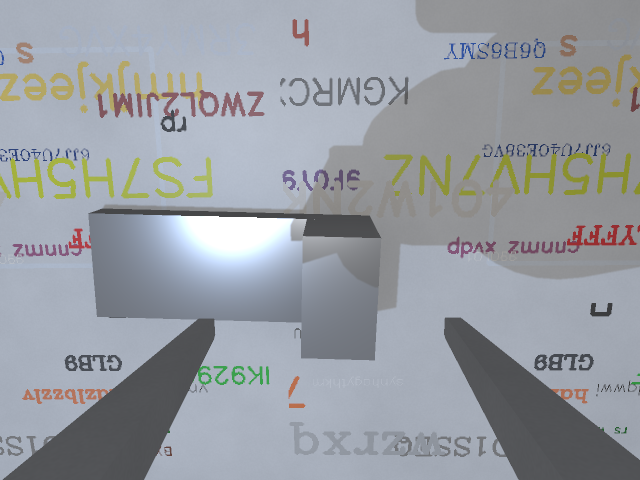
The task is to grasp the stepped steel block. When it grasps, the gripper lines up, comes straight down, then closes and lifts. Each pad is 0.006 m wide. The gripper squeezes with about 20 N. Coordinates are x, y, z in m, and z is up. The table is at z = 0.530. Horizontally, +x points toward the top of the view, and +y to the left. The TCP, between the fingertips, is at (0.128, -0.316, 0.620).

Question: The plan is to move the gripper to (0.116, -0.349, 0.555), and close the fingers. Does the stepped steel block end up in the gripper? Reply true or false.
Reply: false
